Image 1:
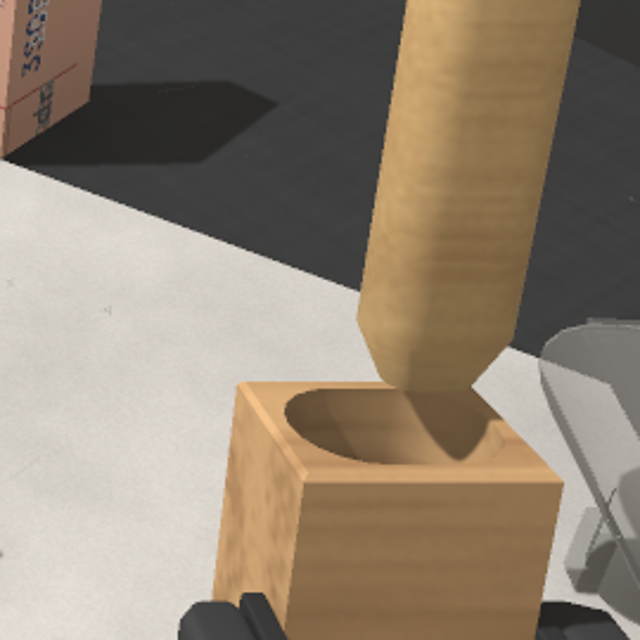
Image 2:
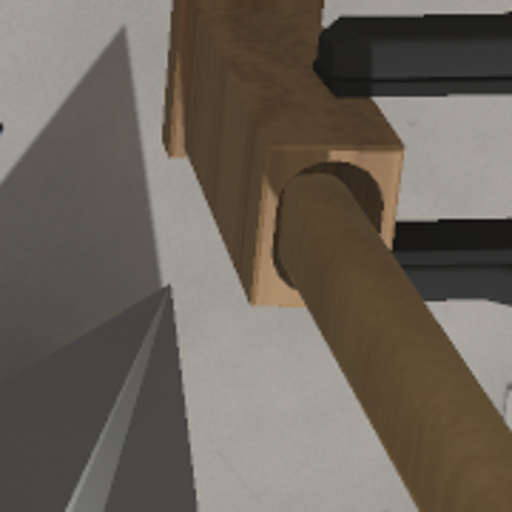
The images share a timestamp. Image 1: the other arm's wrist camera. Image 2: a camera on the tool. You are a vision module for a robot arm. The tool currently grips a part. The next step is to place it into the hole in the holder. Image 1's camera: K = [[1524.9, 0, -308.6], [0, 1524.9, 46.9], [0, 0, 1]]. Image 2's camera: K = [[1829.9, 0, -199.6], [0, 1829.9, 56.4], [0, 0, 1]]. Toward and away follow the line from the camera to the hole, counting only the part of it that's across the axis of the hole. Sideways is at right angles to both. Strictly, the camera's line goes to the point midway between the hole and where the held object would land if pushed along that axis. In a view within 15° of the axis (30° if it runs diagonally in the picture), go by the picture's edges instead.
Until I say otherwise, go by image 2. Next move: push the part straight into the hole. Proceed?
No. Move the part 4.4 mm further from the camera. Then push it straight in.

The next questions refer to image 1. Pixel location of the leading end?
(424, 378)

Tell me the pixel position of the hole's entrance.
(391, 424)

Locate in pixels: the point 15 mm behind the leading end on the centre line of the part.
(460, 177)

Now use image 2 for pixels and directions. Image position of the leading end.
(302, 205)

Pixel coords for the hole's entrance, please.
(327, 229)

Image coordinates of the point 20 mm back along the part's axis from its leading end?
(370, 316)

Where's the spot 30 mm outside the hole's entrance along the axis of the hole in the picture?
(424, 409)

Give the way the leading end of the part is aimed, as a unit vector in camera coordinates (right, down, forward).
[-0.01, -0.37, 0.93]

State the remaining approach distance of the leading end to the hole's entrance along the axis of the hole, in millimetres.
1.8 mm

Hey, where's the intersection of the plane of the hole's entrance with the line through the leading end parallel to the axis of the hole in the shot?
(297, 196)

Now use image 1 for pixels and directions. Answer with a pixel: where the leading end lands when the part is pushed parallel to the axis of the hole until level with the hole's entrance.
(420, 401)

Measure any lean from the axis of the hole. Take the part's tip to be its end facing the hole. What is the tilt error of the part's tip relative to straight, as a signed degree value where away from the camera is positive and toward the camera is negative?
+2°

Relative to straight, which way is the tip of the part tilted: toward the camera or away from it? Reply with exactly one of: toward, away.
away
